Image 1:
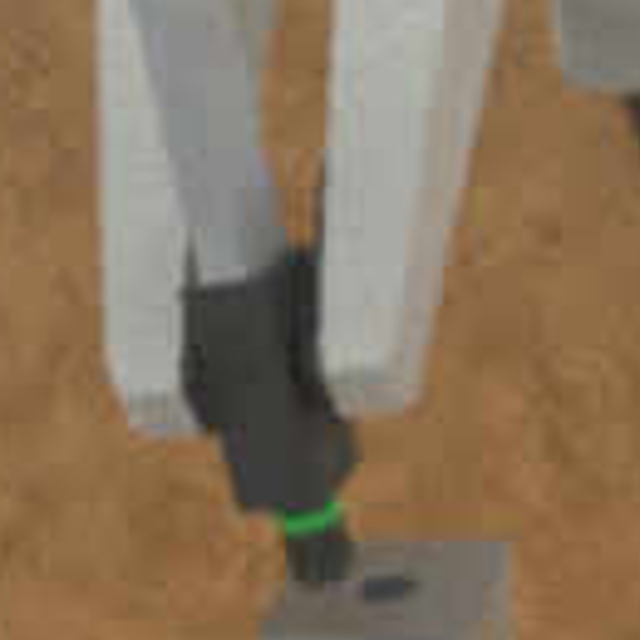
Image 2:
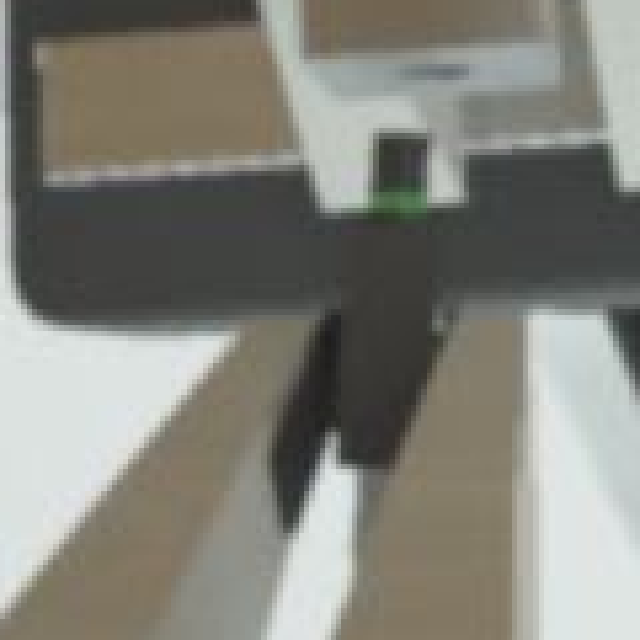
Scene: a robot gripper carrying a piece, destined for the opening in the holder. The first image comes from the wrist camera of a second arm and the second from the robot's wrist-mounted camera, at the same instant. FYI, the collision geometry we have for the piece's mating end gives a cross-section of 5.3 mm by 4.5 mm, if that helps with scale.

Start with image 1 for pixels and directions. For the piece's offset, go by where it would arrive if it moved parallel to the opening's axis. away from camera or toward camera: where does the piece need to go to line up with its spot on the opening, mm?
away from camera, 4.1 mm
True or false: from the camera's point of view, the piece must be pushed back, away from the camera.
True
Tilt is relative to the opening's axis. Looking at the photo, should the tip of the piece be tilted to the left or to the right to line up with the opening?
To the left.
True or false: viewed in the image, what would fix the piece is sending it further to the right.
True
